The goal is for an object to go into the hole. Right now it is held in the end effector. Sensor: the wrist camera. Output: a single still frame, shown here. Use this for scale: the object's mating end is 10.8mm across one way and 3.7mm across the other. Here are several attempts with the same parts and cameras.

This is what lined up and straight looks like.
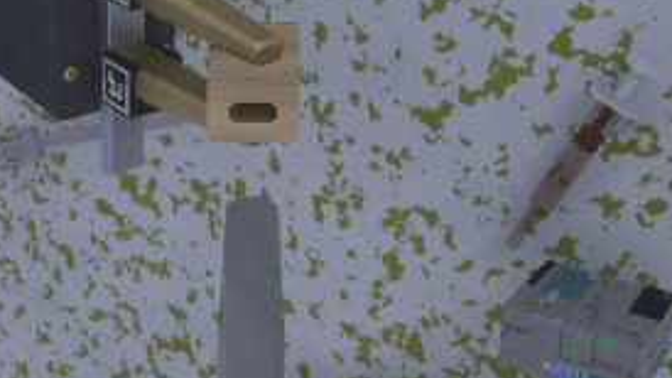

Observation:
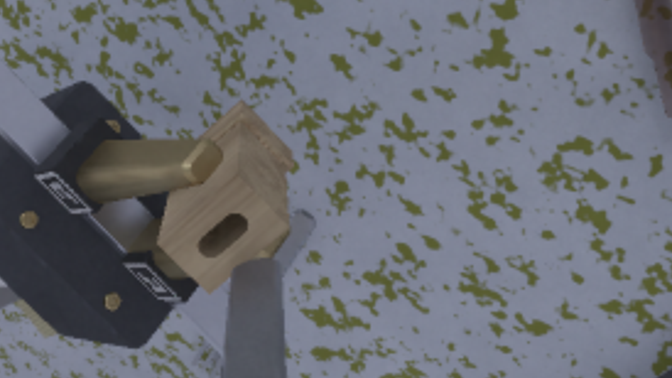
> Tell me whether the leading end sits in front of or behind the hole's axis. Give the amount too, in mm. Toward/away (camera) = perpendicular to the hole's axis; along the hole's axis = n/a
6 mm behind
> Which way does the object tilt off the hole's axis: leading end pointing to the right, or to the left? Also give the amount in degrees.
0.6° right
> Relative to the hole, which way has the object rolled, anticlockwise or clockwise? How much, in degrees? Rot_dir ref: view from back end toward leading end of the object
30.9° clockwise
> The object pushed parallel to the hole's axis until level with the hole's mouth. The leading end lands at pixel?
[256, 263]
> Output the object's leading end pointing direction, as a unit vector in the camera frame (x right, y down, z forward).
[0.04, -0.19, 0.98]

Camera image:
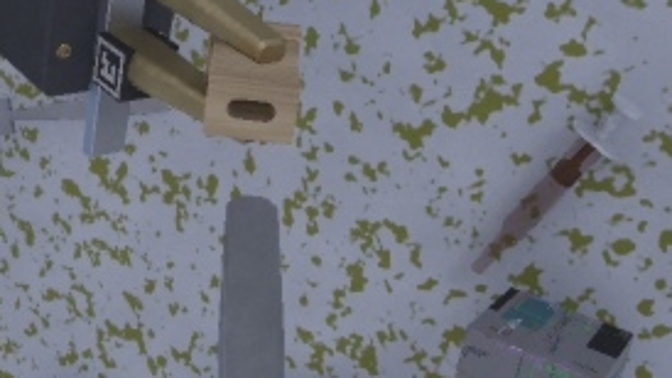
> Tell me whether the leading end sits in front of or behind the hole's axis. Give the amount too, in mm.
1 mm behind
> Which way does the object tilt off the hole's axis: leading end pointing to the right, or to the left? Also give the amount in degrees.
0.0°
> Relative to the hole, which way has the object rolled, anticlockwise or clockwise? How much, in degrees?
0.0°
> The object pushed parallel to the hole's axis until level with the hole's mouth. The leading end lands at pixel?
[252, 113]
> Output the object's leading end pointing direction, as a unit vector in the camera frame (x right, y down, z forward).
[0.03, -0.37, 0.93]
